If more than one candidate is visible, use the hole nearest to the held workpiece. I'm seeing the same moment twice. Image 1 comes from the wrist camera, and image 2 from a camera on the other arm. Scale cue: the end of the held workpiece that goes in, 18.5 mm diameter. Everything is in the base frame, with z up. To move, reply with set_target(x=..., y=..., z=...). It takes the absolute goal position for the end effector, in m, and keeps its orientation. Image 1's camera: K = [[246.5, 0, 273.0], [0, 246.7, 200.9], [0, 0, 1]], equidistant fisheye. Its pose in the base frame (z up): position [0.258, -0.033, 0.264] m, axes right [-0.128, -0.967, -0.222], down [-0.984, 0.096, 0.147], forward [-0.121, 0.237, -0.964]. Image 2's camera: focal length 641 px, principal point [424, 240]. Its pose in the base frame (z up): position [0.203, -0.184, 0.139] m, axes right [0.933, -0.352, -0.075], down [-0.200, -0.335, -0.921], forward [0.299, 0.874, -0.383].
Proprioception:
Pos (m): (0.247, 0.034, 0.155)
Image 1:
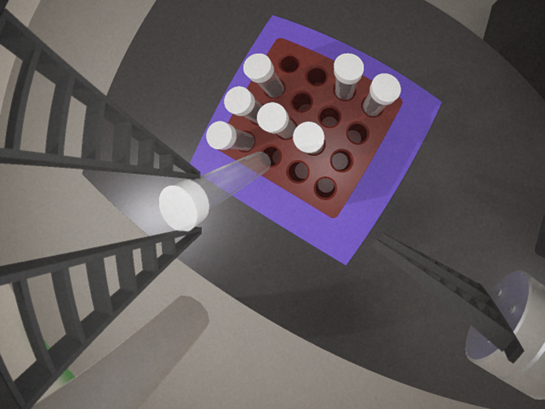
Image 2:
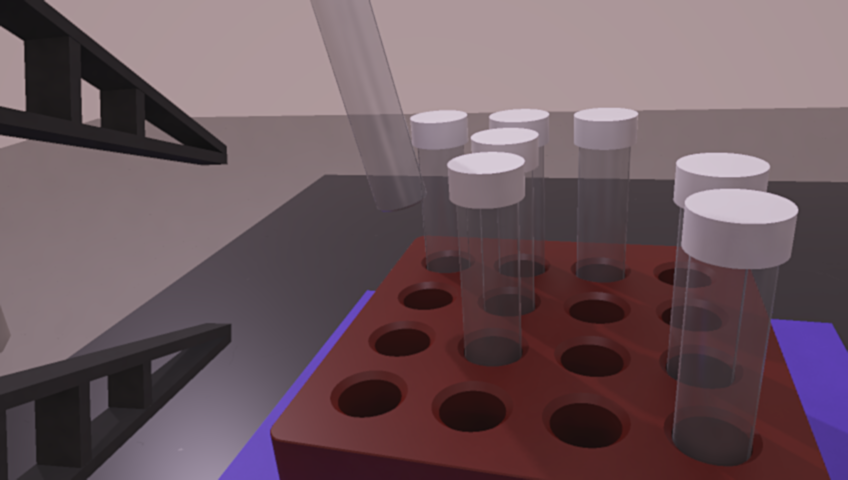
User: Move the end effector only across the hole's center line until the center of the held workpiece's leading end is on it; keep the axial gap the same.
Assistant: set_target(x=0.254, y=0.034, z=0.155)
